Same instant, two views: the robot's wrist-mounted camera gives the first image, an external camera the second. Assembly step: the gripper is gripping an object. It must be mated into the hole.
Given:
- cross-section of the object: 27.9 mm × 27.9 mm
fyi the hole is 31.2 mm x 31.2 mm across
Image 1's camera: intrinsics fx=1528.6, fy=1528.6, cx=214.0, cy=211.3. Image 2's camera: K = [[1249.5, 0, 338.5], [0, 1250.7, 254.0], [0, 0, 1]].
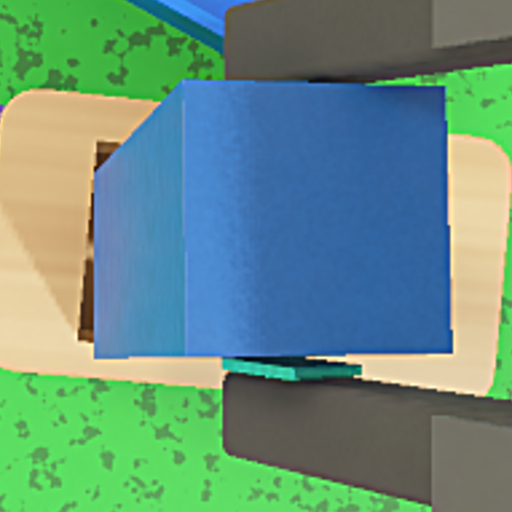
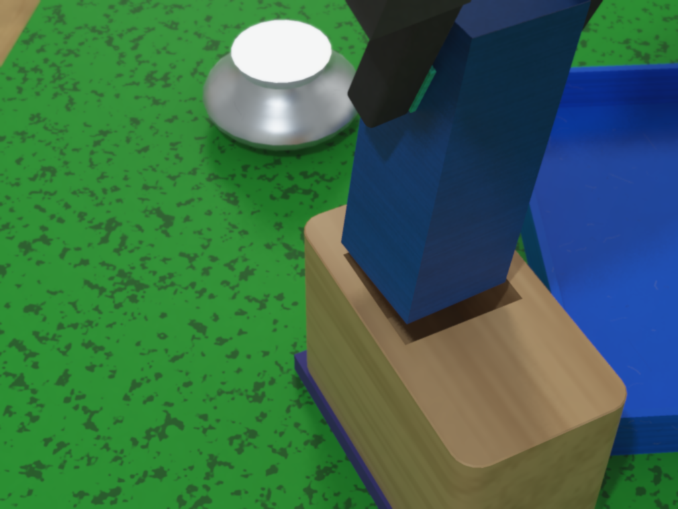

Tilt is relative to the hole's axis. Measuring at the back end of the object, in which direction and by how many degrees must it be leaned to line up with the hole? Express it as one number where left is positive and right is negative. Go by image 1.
+3°
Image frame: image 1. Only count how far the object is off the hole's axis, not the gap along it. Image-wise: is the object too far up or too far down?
Too far down
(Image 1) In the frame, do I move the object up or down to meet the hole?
up
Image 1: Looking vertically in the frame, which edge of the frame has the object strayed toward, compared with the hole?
The bottom edge
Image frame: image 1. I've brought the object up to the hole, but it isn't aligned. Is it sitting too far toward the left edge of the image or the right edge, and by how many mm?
The left edge, 1 mm
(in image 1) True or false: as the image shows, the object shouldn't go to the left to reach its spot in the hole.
True
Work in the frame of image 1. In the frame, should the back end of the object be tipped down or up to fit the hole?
down
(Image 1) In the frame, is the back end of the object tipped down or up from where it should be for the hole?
up
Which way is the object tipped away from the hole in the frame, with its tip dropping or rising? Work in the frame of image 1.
dropping
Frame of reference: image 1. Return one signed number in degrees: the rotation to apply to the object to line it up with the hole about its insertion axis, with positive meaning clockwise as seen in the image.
5
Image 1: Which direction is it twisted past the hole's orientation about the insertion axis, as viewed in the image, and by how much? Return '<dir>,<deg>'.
counterclockwise,5
